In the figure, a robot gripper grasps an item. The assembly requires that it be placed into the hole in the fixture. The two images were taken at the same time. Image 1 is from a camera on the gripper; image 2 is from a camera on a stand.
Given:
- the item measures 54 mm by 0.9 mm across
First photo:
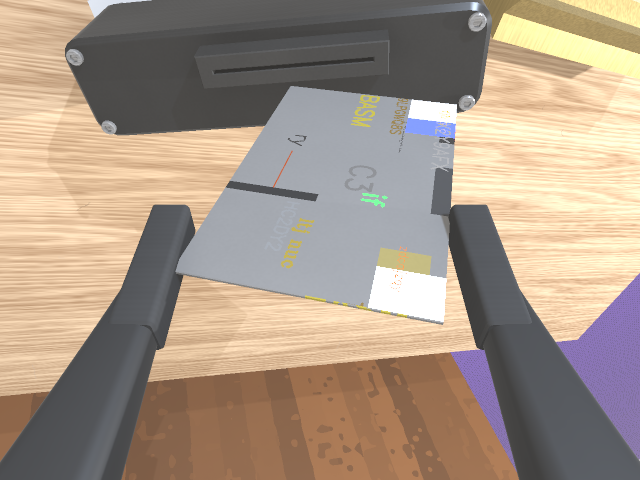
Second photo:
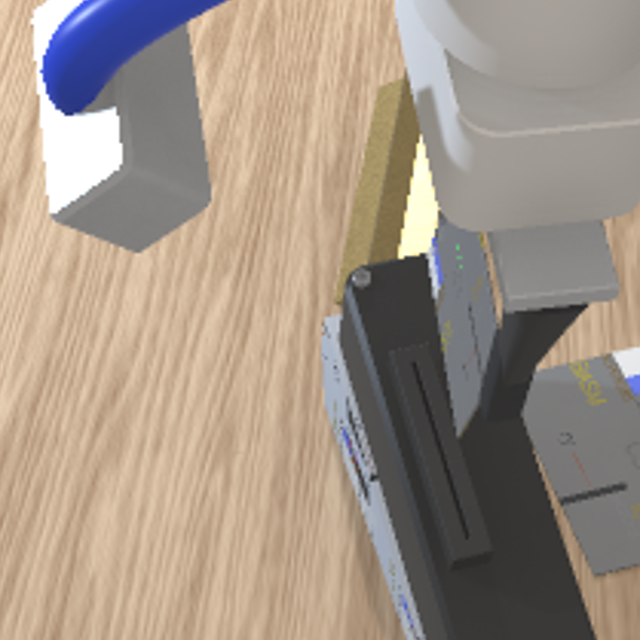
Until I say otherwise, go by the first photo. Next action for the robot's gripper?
Swing the item's back end 11° right, pivoting on its tip. Twist it 6° counterclockwise, as seen from its back end. Shift the item 26.8 mm left and 3.0 mm to the near side. Then guide it straight in.
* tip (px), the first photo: [371, 96]
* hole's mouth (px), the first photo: [291, 66]
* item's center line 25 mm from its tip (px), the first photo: [357, 135]
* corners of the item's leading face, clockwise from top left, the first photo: [295, 86], [452, 103], [451, 106], [295, 88]
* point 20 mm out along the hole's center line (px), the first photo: [285, 95]
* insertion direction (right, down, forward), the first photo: [0.05, -0.71, 0.70]
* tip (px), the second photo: [443, 344]
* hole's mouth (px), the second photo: [440, 448]
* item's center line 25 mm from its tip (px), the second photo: [453, 320]
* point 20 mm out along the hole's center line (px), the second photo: [448, 419]
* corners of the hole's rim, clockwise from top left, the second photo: [413, 366], [417, 365], [469, 534], [465, 535]
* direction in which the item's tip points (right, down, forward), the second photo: [-0.09, 0.29, 0.95]
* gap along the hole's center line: 10.6 mm
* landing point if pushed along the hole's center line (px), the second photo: [439, 360]
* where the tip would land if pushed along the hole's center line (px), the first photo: [370, 80]
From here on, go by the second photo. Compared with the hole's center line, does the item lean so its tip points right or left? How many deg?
left, 3°
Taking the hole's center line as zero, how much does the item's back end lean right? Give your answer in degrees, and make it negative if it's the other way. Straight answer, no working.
3
